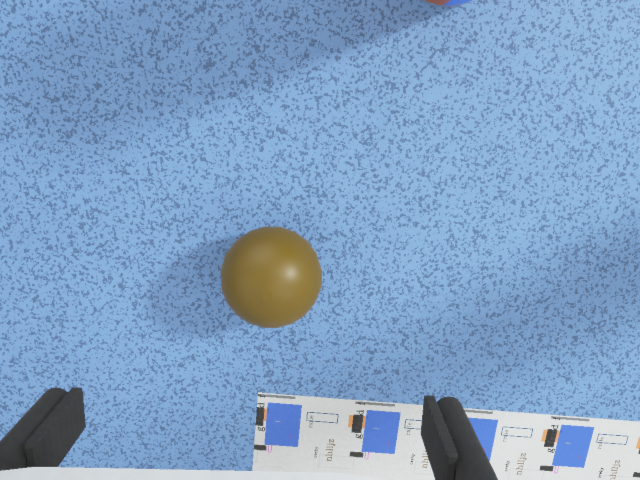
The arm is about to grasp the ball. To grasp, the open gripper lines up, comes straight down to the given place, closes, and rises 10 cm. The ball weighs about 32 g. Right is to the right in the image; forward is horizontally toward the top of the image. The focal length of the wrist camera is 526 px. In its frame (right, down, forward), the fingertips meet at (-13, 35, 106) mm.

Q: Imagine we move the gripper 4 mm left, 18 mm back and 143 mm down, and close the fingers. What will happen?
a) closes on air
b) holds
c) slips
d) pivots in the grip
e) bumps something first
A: b

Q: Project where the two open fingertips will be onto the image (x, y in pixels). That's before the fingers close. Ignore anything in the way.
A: (206, 271) and (350, 275)
